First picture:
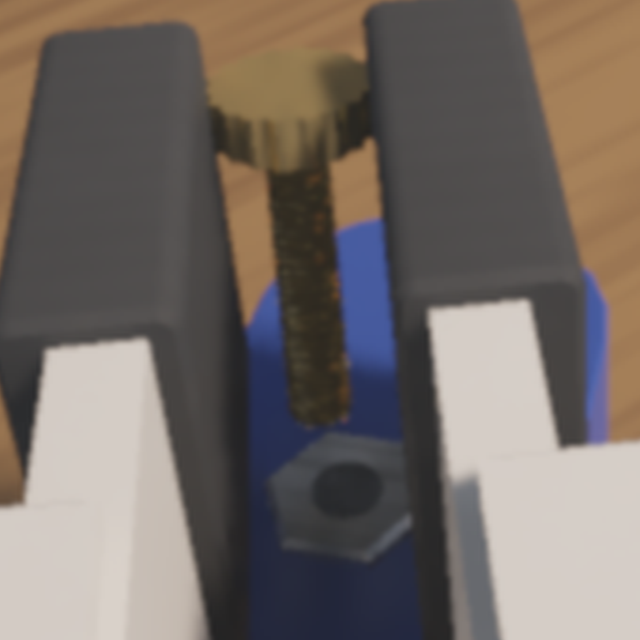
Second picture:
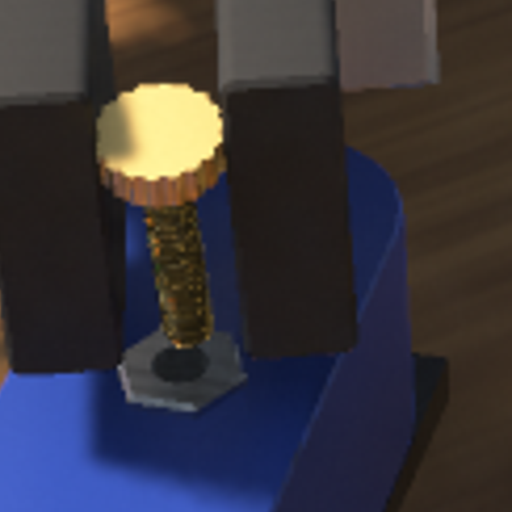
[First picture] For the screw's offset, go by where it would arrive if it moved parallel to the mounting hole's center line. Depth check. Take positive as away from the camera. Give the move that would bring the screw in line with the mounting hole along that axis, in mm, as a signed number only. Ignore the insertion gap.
-2
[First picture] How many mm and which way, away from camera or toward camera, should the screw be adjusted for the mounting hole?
2 mm toward the camera.
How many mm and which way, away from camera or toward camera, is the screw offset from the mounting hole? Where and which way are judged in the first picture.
2 mm away from the camera.
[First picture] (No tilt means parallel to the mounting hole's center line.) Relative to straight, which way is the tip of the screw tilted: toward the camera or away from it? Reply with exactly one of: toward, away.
toward
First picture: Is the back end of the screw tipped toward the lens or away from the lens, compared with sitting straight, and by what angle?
Away from the lens, 9°
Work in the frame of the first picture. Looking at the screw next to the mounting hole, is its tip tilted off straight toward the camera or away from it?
Its tip is tilted off toward the camera.
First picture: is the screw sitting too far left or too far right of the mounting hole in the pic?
too far left
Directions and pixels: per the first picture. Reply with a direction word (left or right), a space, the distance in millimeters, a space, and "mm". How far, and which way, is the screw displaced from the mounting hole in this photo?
left 1 mm
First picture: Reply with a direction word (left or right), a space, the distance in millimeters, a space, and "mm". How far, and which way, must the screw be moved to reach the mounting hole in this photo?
right 1 mm
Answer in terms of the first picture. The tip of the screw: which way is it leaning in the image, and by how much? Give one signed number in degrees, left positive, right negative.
2°
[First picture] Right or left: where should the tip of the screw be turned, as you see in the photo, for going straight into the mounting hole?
right
